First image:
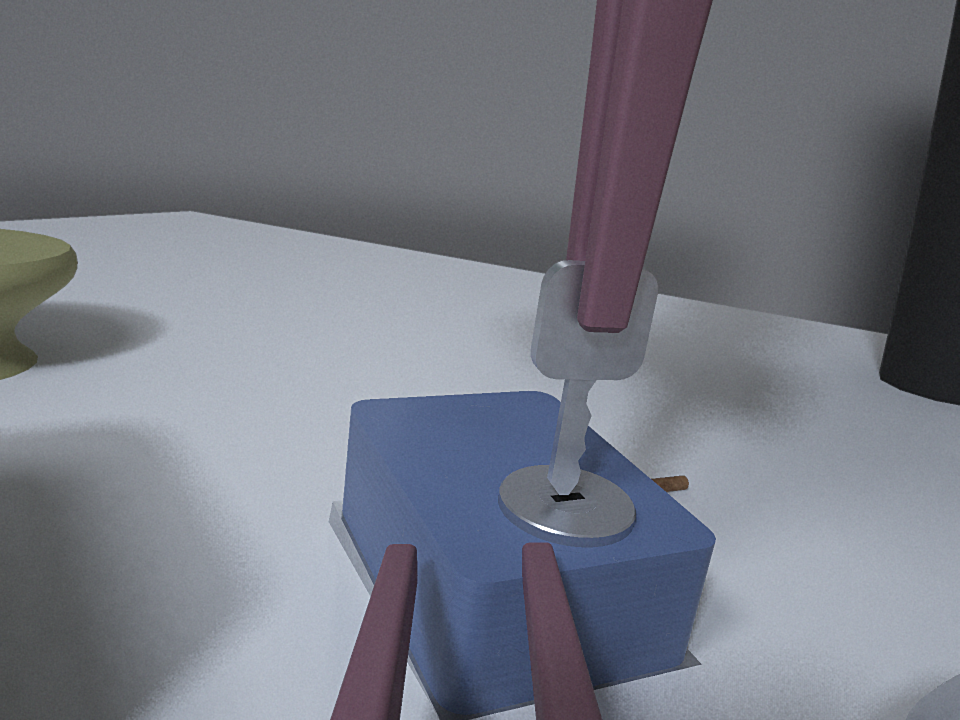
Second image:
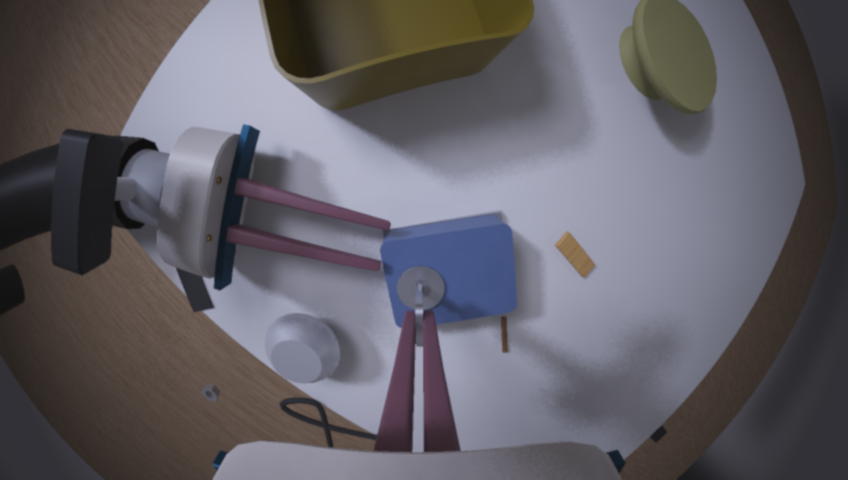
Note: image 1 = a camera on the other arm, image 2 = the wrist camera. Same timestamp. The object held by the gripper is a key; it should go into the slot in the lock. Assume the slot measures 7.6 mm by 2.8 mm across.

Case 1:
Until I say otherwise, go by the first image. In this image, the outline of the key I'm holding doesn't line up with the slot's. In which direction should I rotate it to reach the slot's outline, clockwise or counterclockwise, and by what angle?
Counterclockwise, 8°.

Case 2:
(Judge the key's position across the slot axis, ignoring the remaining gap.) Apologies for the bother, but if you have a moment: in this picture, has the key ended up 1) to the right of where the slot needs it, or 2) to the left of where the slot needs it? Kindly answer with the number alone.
2

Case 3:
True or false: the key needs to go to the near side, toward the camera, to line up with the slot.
False
